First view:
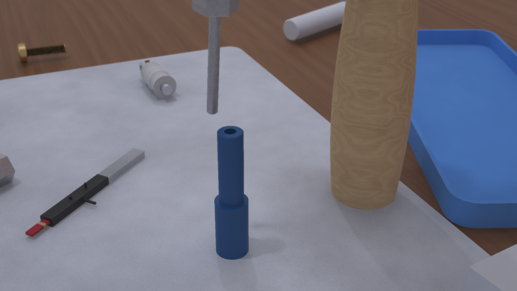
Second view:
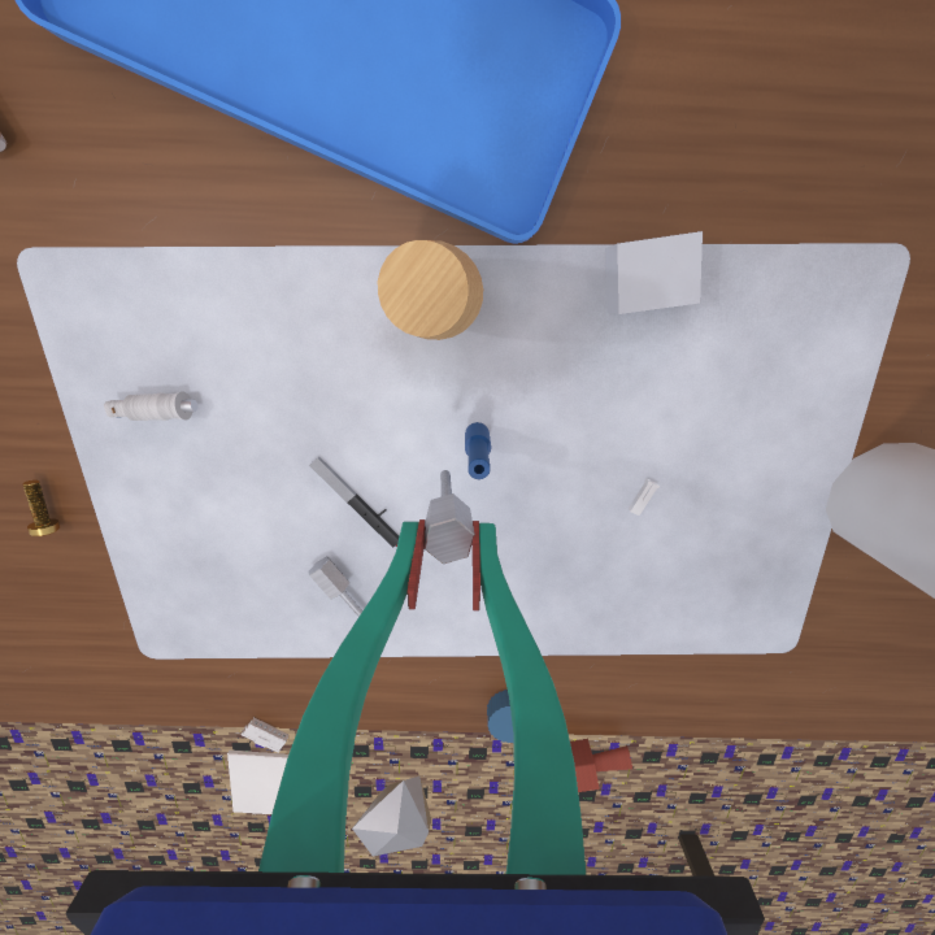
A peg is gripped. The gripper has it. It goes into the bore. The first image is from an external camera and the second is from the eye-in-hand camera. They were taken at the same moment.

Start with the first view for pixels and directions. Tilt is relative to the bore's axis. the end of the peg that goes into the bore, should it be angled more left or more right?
right

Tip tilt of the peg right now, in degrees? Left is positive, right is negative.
+3°

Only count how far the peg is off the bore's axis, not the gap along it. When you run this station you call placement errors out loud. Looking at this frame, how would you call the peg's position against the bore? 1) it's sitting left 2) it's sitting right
1

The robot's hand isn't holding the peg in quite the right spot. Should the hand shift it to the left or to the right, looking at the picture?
It should shift it to the right.

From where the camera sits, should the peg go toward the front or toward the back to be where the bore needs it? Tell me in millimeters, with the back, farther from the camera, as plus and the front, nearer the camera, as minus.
-15 mm

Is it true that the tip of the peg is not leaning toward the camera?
Yes
